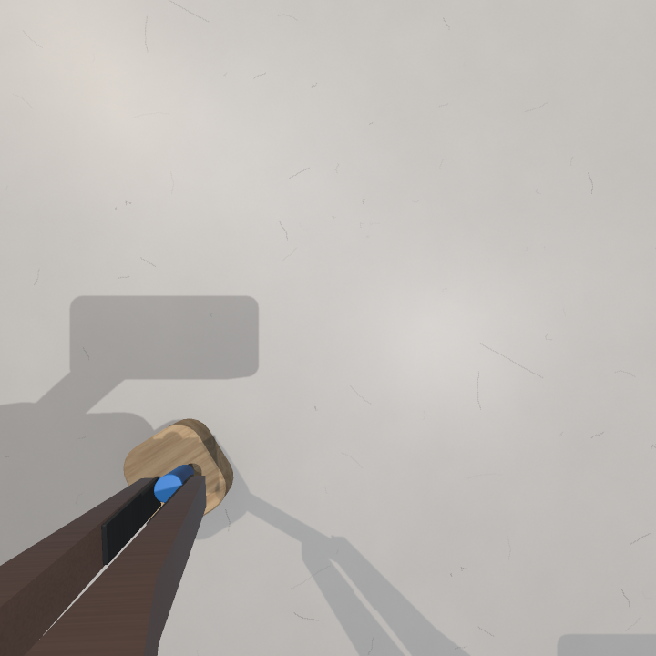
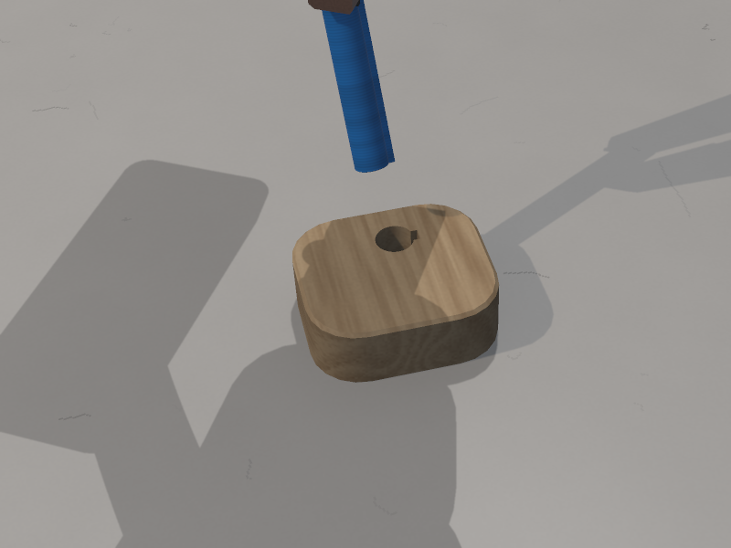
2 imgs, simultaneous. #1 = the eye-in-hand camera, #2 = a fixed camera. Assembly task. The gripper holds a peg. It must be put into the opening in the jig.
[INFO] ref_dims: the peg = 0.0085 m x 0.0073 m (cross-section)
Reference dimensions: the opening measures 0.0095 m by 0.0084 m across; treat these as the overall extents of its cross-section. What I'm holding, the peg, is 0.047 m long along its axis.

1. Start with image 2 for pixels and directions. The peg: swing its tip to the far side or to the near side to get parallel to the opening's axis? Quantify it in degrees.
far side, 20 deg
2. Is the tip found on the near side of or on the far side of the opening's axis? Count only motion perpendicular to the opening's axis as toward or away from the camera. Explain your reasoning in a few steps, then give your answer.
Image 2: tip at (372,166), opening at (394,238)
Image 1: tip at (183,474), opening at (192,472)
Let g be the gap along the axis, d the offset away from image 2's camera, and s the offset to the right in image 2
s ≈ -3.9 mm
In image 2 it looks 15.4 mm out along the axis: 0.75 g + 0.67 d + 0.01 s = 15.4
In image 1 it looks 2.4 mm out along the axis: 0.45 g - 0.82 d + 0.35 s = 2.4
Solving: g = 16.6 mm, d = 4.5 mm
Answer: far side
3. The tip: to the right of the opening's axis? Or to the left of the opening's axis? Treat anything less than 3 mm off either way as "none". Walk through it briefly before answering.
Tip at (372,166), opening at (394,238)
Gap along the axis ≈ 16.7 mm
Pushed straight in, it lands at (375,226)
Its miss has a component of 18.0 px left
Scale that way ≈ 4.62 px/mm
Offset = 18.0 / 4.62 = 3.9 mm
Answer: left
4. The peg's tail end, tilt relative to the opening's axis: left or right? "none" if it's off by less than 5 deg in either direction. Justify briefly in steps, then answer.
Tip at (372,166)
30 mm back along its center line: (343,26)
If it were straight, that would be at (364,45)
The difference has a component of 20.5 px left
At about 5.07 px/mm, that's 20.5 / 5.07 = 4.0 mm
Its tail end leans asin(4.0 / 30) = 8° that way, so its tip points right
Answer: left
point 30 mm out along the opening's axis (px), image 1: (161,502)
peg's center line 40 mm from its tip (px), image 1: (171,485)
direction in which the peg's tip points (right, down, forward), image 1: [-0.26, 0.27, 0.93]
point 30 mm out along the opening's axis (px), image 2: (389,127)
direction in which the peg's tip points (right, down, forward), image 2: [0.19, 0.90, 0.39]
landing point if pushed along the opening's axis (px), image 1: (198,460)
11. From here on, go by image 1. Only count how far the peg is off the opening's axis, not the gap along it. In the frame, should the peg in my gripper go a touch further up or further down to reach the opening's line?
down
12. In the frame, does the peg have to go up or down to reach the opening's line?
It has to go down in the frame.
